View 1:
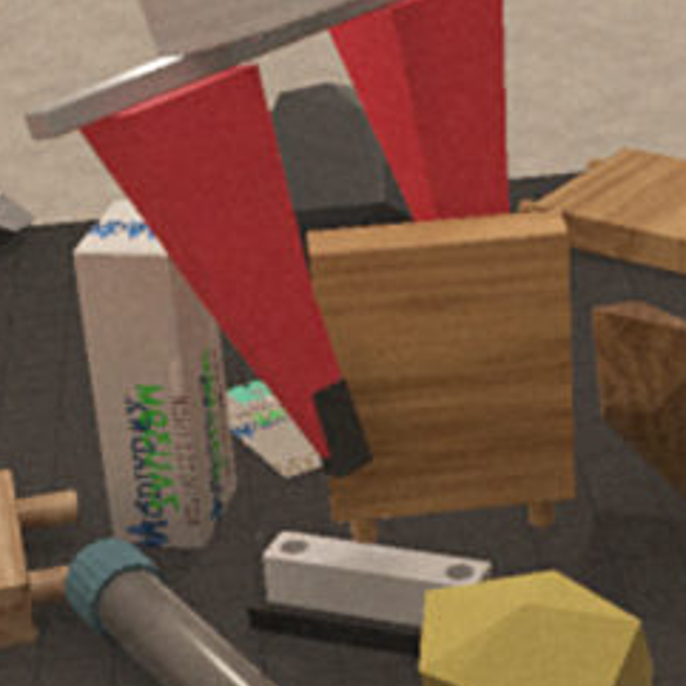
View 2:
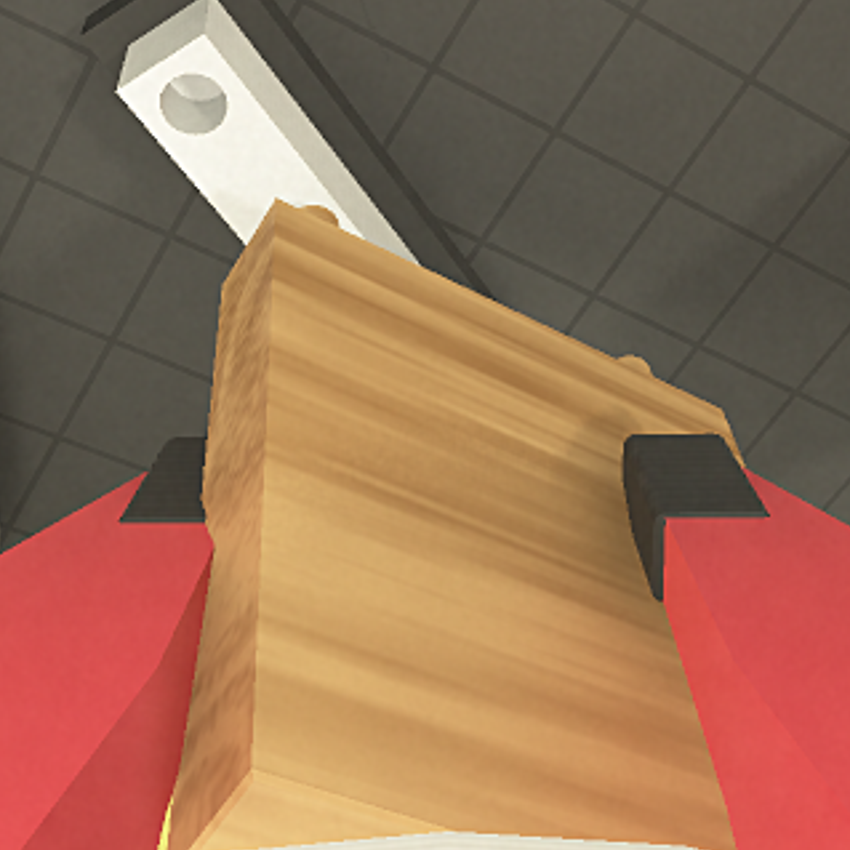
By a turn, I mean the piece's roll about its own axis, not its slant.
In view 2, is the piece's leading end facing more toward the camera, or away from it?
Away
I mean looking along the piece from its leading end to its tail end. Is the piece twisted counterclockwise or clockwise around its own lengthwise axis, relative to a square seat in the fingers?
Counterclockwise
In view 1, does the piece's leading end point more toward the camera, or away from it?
Away
